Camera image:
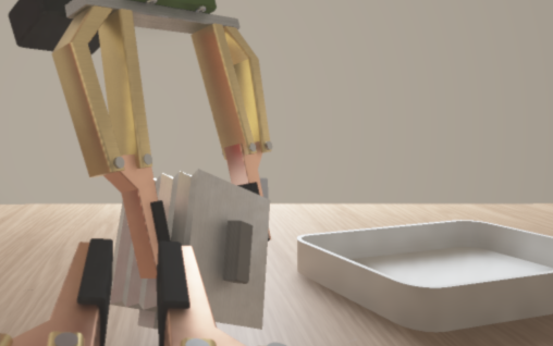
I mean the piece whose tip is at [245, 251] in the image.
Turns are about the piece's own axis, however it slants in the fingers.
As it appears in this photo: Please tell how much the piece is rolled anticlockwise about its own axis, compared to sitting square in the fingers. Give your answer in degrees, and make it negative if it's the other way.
-22
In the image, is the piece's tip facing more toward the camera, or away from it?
toward
